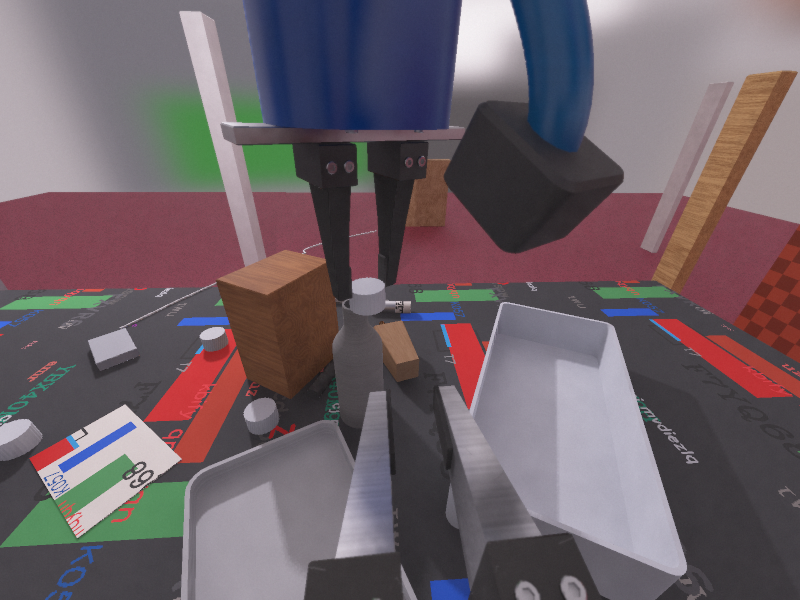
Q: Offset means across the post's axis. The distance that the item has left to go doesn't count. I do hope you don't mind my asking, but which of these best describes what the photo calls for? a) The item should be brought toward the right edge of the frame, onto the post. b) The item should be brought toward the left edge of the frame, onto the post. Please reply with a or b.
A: b

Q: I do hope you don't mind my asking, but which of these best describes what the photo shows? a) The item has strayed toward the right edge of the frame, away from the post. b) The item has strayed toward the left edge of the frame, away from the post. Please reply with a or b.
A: a

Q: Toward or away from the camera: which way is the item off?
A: Toward the camera
